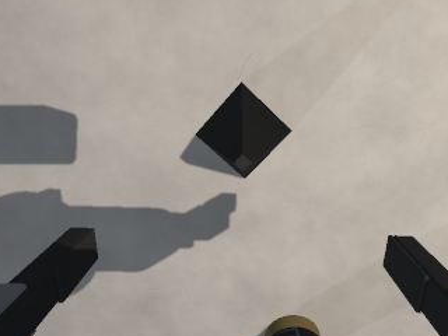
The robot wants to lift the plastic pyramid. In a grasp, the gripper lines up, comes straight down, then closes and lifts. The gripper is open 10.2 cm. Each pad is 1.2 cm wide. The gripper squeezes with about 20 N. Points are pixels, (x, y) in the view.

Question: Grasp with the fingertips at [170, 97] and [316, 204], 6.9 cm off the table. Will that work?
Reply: Yes.
